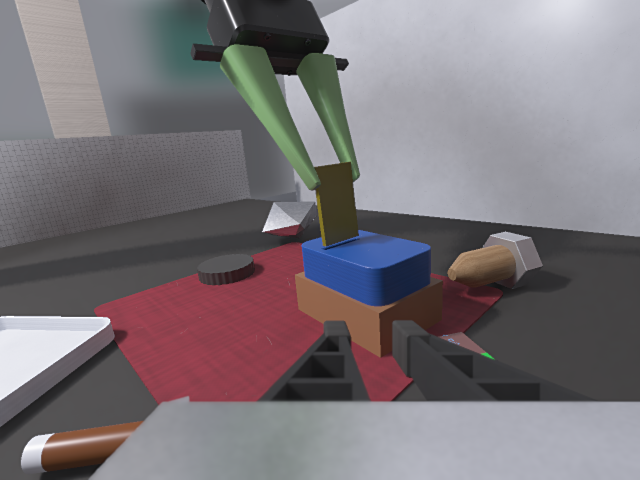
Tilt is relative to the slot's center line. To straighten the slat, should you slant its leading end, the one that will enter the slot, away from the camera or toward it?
away

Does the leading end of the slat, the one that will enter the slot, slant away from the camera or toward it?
toward

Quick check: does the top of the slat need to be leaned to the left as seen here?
No.

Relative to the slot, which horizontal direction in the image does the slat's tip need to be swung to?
Left
